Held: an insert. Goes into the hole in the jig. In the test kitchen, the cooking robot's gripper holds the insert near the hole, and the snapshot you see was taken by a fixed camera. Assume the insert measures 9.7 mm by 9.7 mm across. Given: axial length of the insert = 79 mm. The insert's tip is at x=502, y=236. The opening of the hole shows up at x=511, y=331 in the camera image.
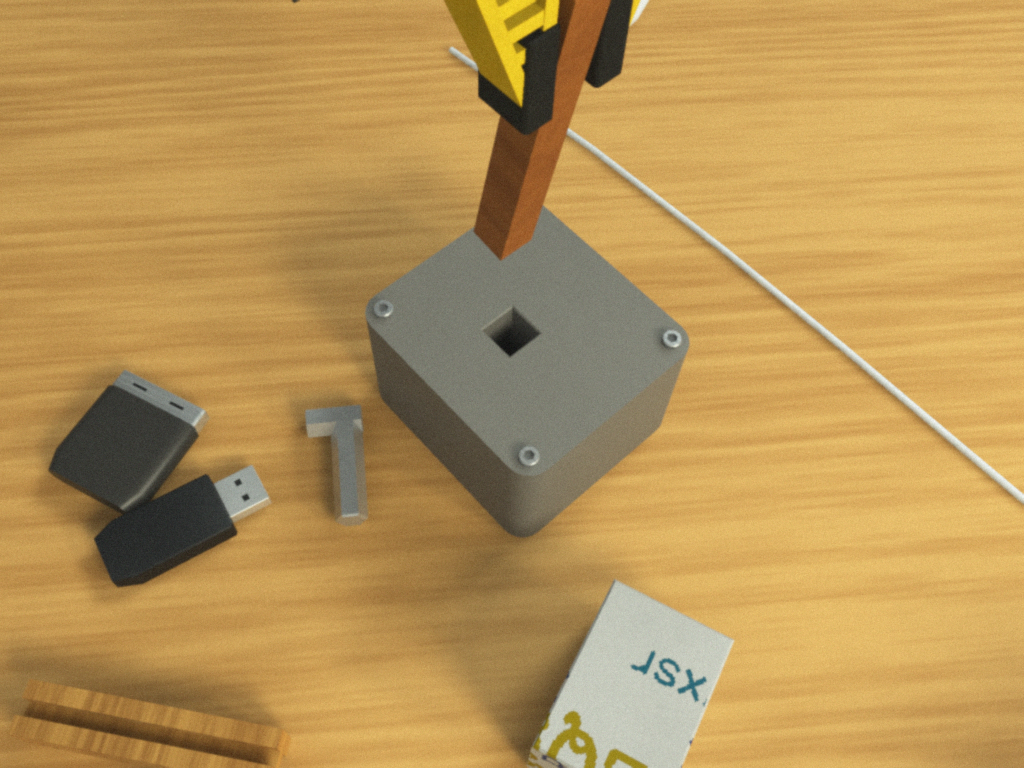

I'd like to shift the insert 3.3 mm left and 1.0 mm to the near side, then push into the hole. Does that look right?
Not yet. That move goes the wrong way. Tilt the insert's rear end 8° left and 4° to the far side, pivoting on its tip. Shift the insert 3.3 mm right and 1.0 mm to the near side. Then slide it straight in.
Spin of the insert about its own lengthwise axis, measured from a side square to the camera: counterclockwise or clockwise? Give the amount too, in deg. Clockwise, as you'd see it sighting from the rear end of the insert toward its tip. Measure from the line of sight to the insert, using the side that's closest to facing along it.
clockwise, 35°
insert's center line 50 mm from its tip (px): x=542, y=92
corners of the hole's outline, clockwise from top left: x=482, y=329, x=512, y=307, x=540, y=332, x=509, y=356
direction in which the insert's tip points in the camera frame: [-0.16, 0.41, 0.90]
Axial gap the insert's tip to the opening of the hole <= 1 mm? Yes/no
no
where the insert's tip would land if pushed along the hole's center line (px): x=499, y=327
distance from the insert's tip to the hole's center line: 3.4 mm
